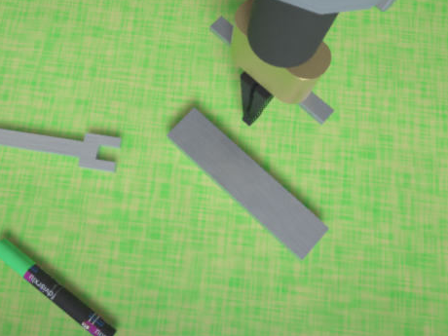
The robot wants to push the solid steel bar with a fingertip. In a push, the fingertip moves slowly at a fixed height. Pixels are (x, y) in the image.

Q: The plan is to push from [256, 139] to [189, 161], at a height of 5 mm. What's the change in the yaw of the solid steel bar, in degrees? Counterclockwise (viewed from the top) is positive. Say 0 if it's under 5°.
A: 28
